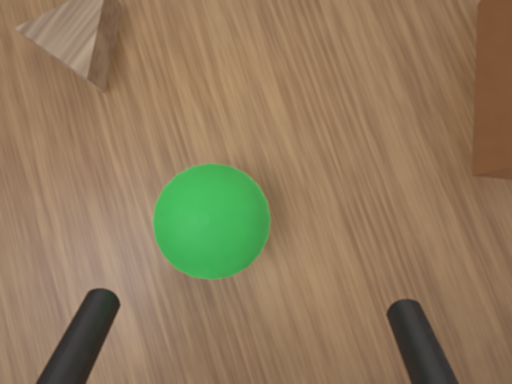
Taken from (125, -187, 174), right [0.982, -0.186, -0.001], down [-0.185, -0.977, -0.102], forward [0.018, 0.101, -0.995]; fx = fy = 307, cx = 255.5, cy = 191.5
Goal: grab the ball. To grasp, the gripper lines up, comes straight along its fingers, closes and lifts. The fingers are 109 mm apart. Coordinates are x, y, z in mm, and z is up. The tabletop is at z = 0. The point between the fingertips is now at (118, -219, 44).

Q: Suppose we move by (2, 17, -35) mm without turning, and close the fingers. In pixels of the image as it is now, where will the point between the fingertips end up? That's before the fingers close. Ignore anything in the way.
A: (252, 253)

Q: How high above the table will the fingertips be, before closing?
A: 9 mm

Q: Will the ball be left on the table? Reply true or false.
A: true
